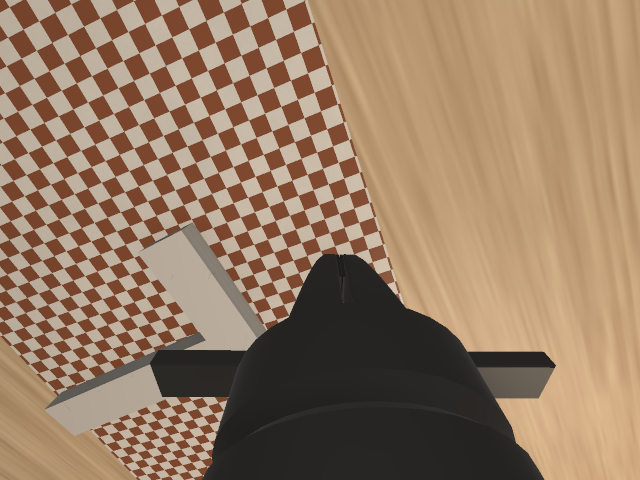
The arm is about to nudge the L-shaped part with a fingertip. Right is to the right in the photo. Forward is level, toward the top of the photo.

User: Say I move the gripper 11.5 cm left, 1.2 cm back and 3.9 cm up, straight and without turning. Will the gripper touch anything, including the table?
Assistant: No
